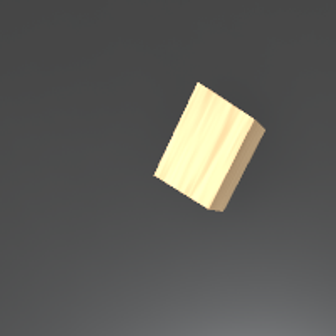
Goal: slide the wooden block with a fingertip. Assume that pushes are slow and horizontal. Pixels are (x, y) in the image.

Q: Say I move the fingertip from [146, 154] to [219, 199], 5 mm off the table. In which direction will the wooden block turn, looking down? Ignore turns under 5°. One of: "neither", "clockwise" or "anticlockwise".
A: anticlockwise
